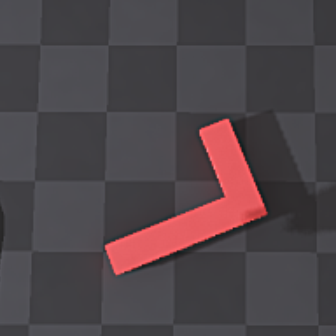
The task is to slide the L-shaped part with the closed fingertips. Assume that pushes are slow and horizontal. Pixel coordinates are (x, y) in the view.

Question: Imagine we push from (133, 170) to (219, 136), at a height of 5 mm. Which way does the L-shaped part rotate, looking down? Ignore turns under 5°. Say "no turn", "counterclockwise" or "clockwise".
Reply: clockwise
